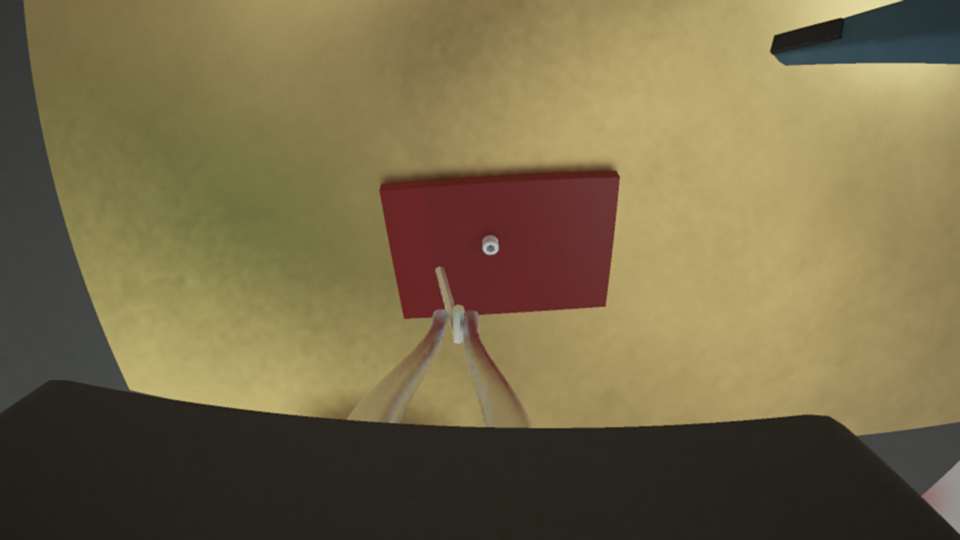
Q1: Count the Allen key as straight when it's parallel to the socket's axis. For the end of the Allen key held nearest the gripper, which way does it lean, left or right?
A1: right
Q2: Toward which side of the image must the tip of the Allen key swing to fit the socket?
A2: Right
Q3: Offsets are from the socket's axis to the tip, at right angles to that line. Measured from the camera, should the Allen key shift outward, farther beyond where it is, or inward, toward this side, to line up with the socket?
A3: Outward
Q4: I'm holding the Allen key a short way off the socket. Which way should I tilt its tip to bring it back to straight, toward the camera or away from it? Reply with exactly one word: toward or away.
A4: away
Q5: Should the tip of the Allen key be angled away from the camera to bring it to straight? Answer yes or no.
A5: yes
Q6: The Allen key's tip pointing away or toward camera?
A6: toward
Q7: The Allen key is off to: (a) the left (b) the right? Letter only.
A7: a
